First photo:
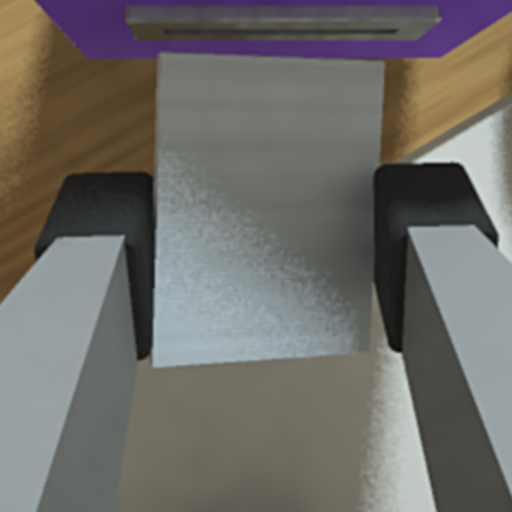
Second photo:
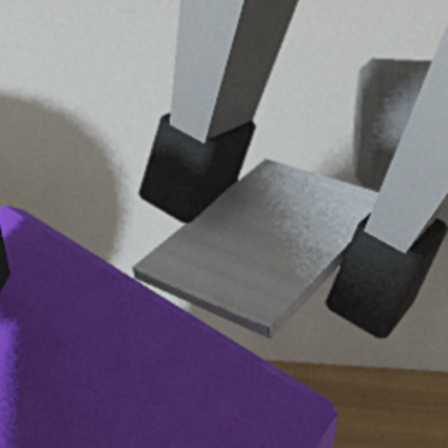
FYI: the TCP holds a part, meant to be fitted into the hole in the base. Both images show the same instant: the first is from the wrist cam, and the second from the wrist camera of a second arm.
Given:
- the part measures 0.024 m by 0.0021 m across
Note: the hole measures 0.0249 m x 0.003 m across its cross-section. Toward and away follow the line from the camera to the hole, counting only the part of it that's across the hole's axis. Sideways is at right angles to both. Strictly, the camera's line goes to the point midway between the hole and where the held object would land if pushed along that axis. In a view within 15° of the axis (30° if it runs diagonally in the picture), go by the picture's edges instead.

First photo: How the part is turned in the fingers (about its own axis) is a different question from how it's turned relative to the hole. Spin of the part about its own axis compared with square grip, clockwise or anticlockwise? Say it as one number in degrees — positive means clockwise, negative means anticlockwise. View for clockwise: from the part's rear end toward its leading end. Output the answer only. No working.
17

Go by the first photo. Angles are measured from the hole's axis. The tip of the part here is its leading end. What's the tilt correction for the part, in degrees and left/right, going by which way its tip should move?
3° left

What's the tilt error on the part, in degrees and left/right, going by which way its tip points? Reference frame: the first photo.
3° right

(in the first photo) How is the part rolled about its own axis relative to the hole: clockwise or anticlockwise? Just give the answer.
clockwise

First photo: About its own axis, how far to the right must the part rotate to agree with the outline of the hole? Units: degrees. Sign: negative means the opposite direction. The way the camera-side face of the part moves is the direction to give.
-15

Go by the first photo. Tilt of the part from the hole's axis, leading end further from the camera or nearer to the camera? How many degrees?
nearer, 10 degrees

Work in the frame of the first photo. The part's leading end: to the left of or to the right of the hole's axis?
left

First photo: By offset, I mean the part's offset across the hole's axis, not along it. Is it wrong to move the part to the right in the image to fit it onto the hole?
No

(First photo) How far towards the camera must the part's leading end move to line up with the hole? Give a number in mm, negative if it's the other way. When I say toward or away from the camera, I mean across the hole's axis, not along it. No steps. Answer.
-2.8
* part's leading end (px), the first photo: [274, 56]
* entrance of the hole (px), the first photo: [281, 31]
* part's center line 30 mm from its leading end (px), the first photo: [263, 339]
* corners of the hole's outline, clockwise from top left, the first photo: [163, 29], [399, 28], [393, 34], [165, 34]
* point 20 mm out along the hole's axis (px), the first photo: [283, 220]
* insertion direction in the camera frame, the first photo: [-0.01, -1.00, 0.08]
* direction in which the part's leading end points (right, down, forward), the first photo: [0.04, -0.99, -0.09]
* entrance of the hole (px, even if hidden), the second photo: [178, 326]
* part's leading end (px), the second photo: [197, 302]
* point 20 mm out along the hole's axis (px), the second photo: [263, 226]
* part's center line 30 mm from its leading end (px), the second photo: [320, 187]
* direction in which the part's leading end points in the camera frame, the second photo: [-0.57, 0.46, -0.68]
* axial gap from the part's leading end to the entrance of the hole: 3.1 mm
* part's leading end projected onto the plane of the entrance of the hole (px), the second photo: [182, 319]
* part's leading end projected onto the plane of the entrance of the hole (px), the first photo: [274, 26]

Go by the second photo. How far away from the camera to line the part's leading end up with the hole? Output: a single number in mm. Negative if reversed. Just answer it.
2.9

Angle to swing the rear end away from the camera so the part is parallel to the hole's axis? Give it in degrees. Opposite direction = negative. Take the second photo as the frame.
-8

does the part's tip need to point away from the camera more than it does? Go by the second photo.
yes
